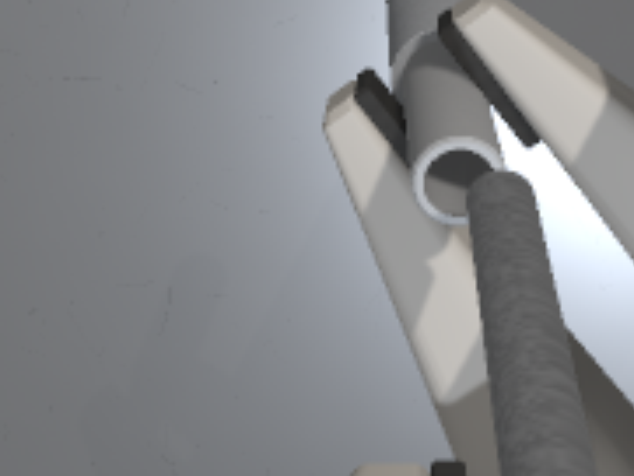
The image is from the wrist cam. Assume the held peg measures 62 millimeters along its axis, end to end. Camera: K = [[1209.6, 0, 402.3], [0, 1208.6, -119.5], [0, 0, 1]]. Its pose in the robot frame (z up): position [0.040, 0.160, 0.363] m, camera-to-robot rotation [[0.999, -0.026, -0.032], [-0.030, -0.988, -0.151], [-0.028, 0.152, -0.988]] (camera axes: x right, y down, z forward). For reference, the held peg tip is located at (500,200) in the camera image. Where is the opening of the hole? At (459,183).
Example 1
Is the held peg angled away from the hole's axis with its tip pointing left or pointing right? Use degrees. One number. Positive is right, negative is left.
2

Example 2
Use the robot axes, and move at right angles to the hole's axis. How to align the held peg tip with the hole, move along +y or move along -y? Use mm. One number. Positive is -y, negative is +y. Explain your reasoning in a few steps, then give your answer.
Move right ≈ -3.6 mm, along [0.99, 0.17, -0.05]
Move to the far side ≈ 2.4 mm, along [0.16, -0.98, -0.07]
y: -3.6 × 0.17 + 2.4 × -0.98 = -3.0 mm
=> 3.0

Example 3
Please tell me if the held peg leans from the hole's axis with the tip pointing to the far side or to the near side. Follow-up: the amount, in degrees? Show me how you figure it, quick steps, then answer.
Tip at (500,200)
30 mm back along its center line: (542,439)
If it were straight, that would be at (547,401)
The difference has a component of 37.4 px to the far side
At about 12.45 px/mm, that's 37.4 / 12.45 = 3.0 mm
Its rear end leans asin(3.0 / 30) = 6° that way, so its tip points to the near side
=> near side, 6°

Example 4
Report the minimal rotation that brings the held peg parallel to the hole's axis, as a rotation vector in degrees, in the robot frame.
[-6, 1, 0]

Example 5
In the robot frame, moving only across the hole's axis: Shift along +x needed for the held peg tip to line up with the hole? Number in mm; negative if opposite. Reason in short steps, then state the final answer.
Move right ≈ -3.6 mm, along [0.99, 0.17, -0.05]
Move to the far side ≈ 2.4 mm, along [0.16, -0.98, -0.07]
x: -3.6 × 0.99 + 2.4 × 0.16 = -3.2 mm
=> -3.2

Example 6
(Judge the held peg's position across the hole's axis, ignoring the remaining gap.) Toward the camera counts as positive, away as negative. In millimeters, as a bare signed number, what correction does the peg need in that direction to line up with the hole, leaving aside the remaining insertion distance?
-2.4

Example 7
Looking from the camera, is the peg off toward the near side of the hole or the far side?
Near side

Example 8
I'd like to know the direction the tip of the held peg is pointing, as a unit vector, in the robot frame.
[-0.04, 0.17, -0.98]
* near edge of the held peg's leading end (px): (494,170)
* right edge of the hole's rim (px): (495,176)
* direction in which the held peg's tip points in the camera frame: [-0.02, -0.31, 0.95]
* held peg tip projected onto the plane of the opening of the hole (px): (490,154)
